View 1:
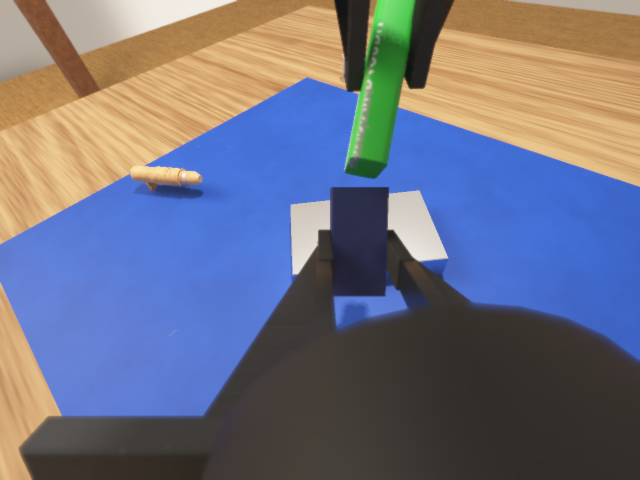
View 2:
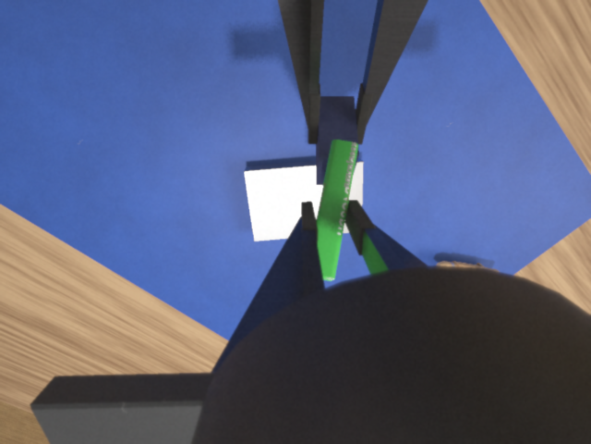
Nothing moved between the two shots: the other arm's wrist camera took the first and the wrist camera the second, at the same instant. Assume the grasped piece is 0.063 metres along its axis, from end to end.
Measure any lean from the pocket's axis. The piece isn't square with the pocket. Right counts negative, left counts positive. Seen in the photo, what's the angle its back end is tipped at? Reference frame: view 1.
-9.5°
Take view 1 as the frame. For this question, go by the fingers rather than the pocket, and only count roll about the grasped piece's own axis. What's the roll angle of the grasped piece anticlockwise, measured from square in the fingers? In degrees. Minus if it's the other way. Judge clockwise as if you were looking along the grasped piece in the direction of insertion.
1.5
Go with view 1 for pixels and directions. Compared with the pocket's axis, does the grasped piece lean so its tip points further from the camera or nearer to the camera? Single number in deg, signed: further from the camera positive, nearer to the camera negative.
-12.1
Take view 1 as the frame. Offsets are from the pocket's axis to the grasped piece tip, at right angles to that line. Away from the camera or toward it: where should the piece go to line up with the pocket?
Away from it
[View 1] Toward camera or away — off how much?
25.3 mm toward the camera.
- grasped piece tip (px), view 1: [363, 169]
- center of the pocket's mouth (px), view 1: [356, 187]
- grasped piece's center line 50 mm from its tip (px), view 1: [389, 33]
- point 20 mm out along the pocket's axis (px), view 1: [357, 139]
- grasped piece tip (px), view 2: [342, 152]
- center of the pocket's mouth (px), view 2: [335, 171]
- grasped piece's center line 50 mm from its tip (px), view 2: [324, 248]
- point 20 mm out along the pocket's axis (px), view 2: [337, 201]
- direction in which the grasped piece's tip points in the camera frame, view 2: [0.21, -0.95, 0.23]
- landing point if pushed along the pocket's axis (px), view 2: [342, 142]
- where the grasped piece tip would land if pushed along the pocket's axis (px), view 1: [363, 186]
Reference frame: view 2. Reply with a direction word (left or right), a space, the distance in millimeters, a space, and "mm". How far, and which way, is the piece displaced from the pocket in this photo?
right 4.3 mm
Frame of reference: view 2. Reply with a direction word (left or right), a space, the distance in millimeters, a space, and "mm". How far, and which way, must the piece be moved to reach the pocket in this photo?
left 4.3 mm
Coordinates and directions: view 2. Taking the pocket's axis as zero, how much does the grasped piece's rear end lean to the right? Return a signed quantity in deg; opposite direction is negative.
-12.5
